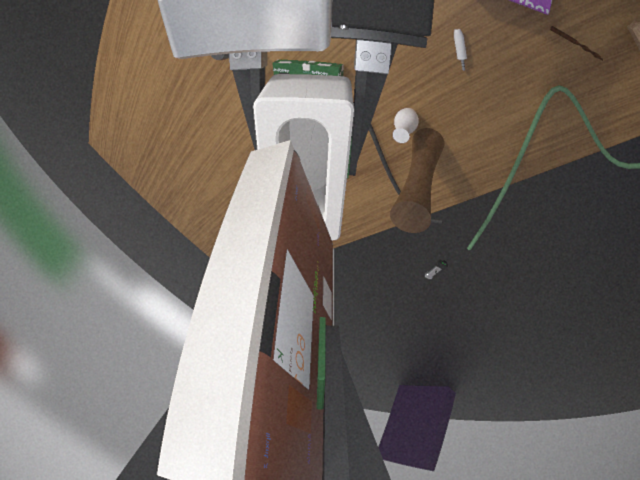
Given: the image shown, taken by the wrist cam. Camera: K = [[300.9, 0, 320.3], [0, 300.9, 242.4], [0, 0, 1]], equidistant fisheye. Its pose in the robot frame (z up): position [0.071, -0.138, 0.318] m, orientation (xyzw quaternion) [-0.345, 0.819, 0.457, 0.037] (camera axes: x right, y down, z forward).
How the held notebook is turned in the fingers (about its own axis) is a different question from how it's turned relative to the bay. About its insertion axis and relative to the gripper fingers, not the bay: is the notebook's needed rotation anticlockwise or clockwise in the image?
clockwise
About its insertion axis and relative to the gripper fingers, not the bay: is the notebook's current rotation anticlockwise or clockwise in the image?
anticlockwise
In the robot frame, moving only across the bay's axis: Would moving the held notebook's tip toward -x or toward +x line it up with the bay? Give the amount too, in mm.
3 mm -x
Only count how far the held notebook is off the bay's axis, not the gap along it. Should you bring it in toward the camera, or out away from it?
Out away from it
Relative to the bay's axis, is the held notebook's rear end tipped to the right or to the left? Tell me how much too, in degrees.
1° right
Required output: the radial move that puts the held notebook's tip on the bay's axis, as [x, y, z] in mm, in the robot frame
[-3.1, 5.0, 0.4]
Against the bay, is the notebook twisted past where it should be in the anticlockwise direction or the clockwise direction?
anticlockwise
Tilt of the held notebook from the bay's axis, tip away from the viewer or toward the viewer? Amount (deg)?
2° away
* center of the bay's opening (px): (303, 181)
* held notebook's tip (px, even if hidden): (297, 207)
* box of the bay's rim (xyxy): [278, 120, 328, 227]
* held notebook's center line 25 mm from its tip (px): (292, 248)
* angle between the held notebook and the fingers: 22°
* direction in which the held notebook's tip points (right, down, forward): [0.03, -0.73, 0.69]
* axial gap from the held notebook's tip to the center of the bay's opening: 28 mm
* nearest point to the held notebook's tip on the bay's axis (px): (297, 216)
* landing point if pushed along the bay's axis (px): (303, 172)
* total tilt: 2°
